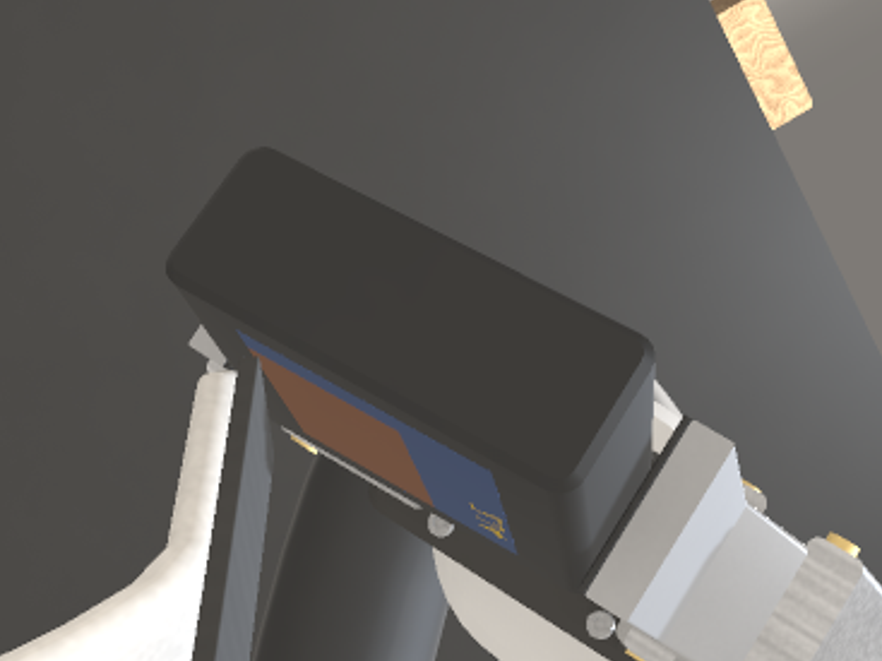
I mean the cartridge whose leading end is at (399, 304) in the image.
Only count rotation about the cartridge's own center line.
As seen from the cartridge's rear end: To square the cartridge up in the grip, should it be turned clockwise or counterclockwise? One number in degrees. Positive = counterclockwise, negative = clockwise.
2
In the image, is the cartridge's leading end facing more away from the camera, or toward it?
toward
